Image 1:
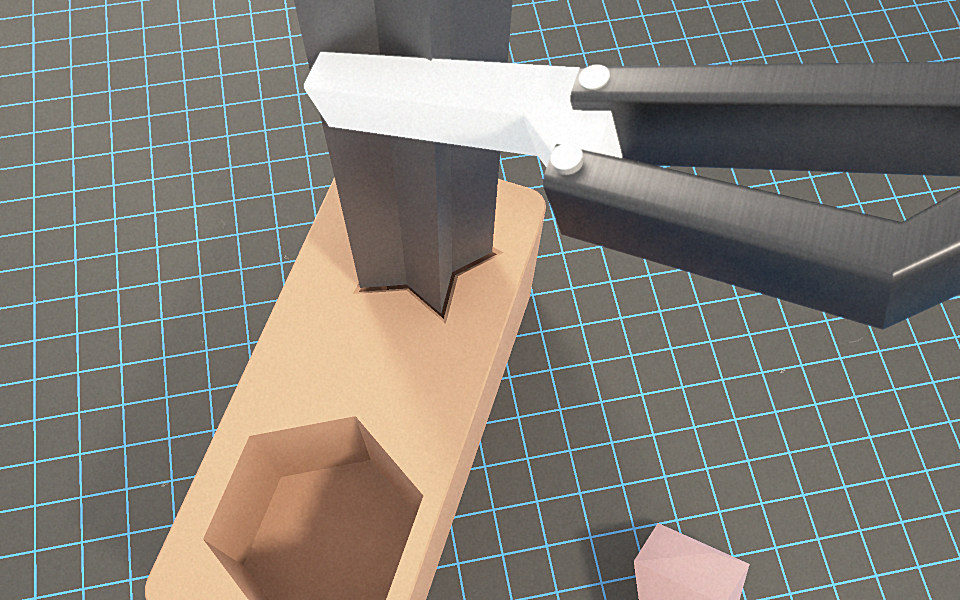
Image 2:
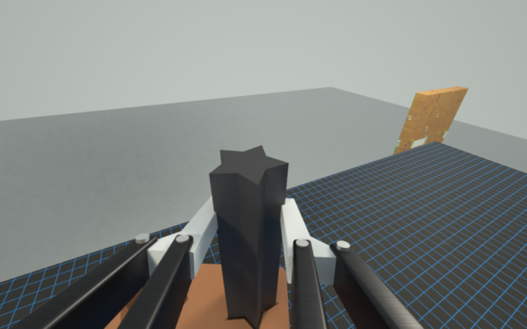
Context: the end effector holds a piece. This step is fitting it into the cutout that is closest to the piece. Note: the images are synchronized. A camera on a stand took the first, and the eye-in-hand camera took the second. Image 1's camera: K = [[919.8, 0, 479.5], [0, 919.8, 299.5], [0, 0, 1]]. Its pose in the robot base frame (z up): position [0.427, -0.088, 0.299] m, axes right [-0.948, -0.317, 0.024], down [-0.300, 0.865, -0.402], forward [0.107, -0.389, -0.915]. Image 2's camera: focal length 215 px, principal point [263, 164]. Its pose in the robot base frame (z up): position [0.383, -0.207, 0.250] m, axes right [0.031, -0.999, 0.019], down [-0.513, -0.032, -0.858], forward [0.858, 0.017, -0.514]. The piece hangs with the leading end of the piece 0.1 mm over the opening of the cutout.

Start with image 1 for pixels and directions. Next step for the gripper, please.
It's lined up and straight, so slide it straight in.
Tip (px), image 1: [420, 250]
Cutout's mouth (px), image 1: [422, 251]
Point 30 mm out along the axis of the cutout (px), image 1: [418, 198]
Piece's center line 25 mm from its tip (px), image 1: [417, 207]
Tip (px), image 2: [250, 301]
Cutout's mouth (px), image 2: [250, 302]
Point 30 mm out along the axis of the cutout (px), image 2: [250, 281]
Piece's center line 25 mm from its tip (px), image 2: [250, 284]
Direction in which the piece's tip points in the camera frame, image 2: [-0.02, 0.86, 0.51]
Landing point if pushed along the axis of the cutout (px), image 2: [250, 301]
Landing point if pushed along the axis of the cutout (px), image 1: [420, 250]
